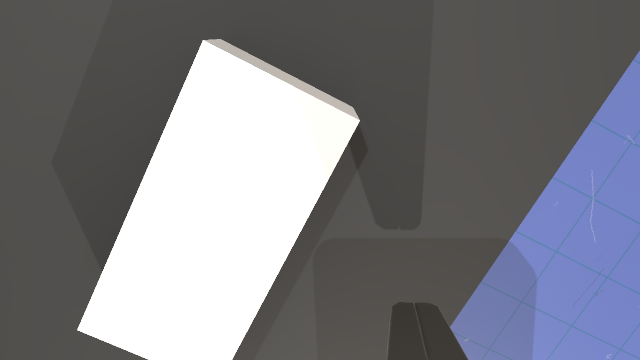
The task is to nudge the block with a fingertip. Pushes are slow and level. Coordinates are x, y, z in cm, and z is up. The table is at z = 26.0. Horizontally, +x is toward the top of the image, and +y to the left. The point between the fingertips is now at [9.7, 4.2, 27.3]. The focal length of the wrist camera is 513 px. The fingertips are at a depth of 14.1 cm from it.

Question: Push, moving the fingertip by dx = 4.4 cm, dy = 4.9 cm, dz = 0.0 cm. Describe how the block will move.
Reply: It slides, and turns counterclockwise by about 35° (seen from above).
